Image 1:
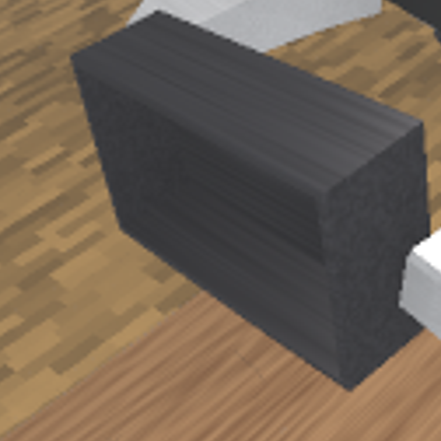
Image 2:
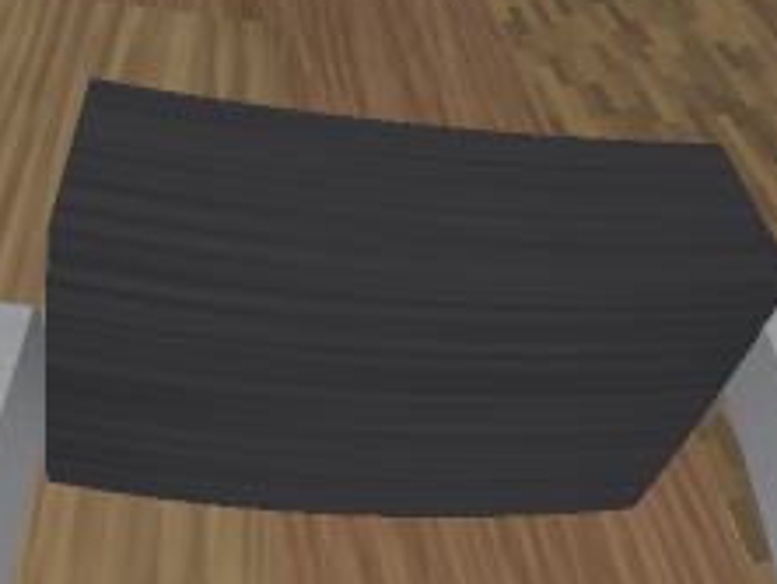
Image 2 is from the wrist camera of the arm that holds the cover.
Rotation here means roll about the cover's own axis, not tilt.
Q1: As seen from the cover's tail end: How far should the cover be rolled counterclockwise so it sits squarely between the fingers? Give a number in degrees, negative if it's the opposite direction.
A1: +11
